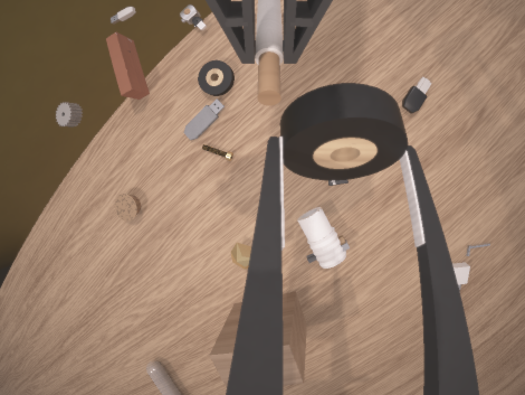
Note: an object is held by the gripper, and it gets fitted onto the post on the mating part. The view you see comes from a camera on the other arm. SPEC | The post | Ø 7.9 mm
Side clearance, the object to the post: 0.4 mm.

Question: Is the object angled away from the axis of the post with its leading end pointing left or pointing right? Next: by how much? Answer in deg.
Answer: 0°
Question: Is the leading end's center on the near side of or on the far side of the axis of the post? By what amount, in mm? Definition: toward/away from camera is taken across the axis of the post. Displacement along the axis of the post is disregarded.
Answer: 0.8 mm to the near side
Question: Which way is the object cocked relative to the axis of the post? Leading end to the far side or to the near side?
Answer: near side
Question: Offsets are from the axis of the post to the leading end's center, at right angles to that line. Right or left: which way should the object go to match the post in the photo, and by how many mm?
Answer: Left, 21.9 mm
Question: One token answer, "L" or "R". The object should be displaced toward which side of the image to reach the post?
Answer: L
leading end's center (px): (340, 121)
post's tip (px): (269, 98)
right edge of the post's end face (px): (281, 97)
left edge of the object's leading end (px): (280, 125)
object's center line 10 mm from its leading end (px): (344, 150)
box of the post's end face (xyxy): [257, 90, 281, 105]
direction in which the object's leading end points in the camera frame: [0.00, -0.91, 0.42]
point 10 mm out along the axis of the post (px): (269, 122)
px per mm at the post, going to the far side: 2.0
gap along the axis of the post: 12.2 mm
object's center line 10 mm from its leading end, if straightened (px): (344, 149)
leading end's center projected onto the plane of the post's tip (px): (335, 91)
